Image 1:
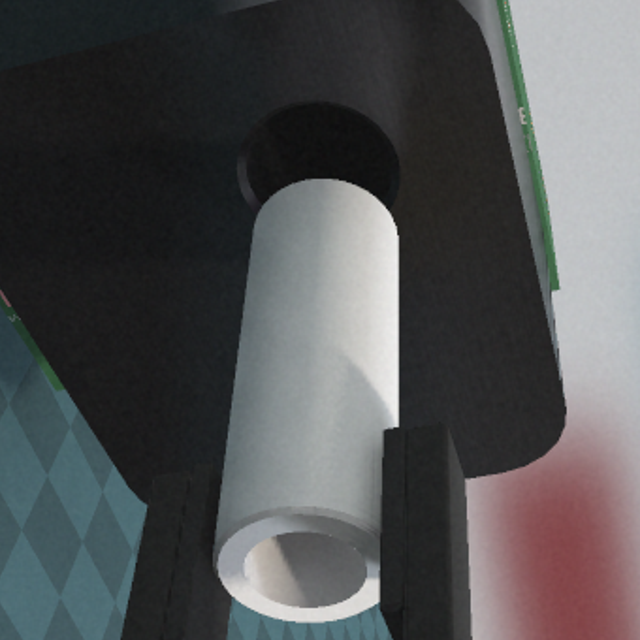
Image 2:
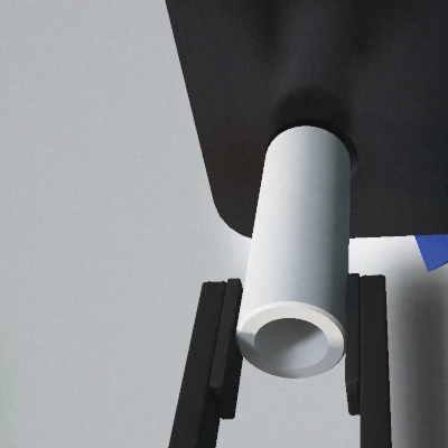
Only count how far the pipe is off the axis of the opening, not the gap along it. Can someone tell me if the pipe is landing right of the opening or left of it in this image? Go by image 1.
It's landing right of it.
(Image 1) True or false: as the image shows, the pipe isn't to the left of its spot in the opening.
True
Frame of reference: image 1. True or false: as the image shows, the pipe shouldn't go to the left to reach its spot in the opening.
False
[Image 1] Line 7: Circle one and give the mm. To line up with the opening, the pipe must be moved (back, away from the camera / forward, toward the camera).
Forward, toward the camera, 4 mm
